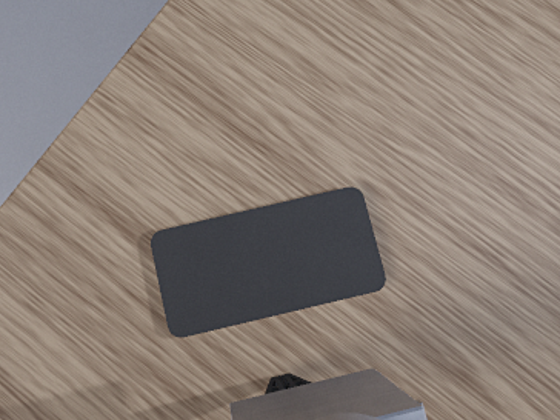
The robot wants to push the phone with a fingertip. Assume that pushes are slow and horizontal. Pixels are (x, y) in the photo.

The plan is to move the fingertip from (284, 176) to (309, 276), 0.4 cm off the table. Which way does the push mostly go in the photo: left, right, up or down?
down

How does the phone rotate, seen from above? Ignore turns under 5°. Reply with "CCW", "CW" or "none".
CW
